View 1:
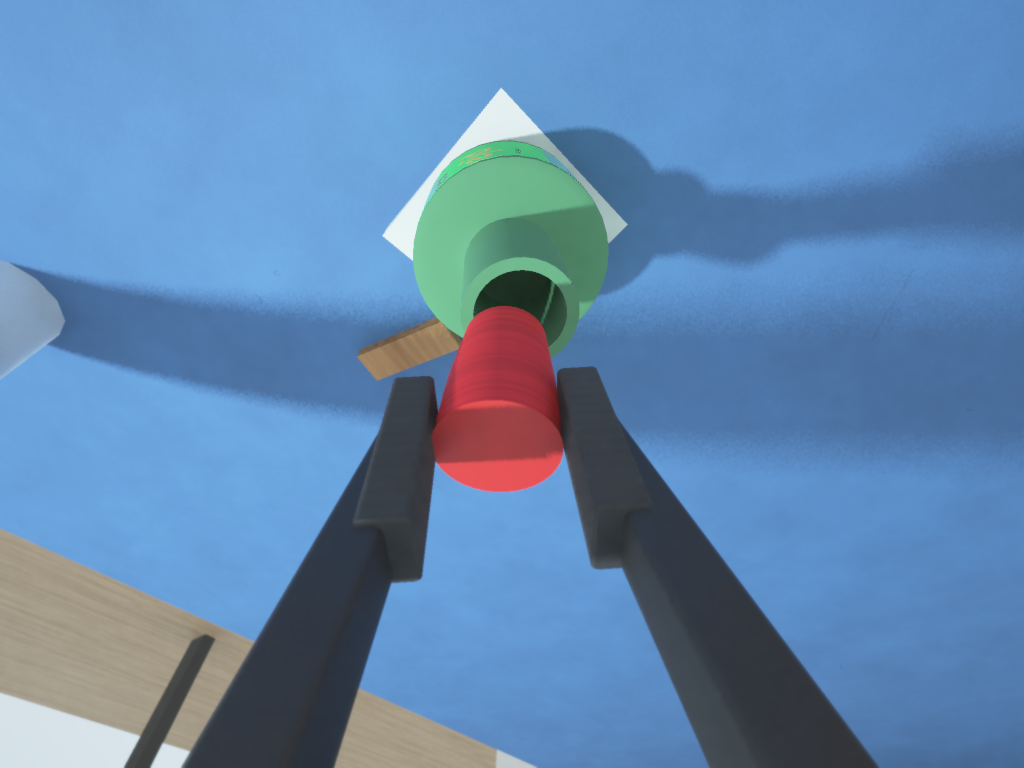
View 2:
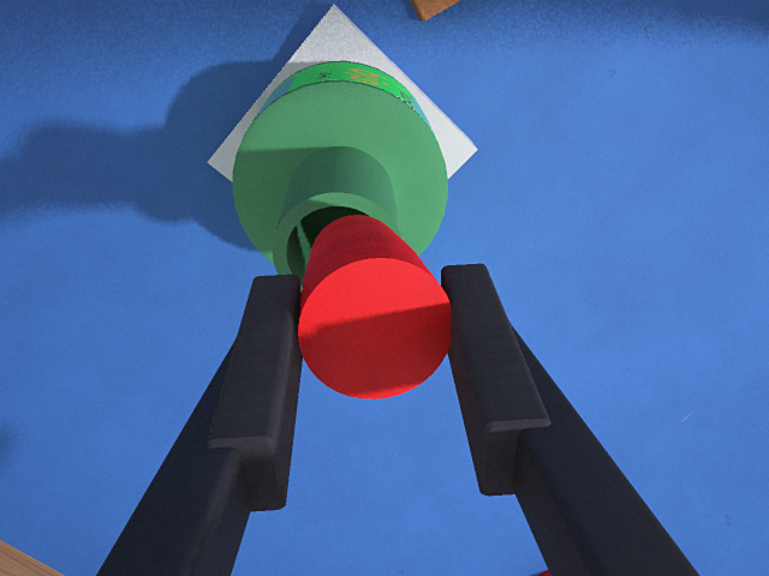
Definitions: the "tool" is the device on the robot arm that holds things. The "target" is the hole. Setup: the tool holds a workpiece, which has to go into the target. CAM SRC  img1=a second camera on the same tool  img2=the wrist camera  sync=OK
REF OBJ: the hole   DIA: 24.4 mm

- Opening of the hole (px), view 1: (520, 315)
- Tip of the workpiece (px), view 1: (505, 341)
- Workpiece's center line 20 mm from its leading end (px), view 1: (501, 394)
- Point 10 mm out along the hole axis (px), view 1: (523, 332)
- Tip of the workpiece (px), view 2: (356, 259)
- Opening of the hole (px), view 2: (338, 254)
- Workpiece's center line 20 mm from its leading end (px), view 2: (366, 293)
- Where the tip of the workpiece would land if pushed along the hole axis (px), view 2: (356, 242)
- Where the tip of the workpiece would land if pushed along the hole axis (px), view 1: (503, 326)
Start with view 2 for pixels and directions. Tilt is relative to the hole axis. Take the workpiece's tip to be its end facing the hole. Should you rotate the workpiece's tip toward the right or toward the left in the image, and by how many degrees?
Toward the right, 4.8°
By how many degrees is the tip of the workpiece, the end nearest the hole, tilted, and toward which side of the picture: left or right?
4.8° to the left
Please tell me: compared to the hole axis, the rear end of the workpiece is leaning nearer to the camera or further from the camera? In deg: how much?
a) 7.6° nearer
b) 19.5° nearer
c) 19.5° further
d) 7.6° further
a
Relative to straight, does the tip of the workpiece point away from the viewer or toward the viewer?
away
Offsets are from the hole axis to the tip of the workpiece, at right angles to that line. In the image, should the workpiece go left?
Yes
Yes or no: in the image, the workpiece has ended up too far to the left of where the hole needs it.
No
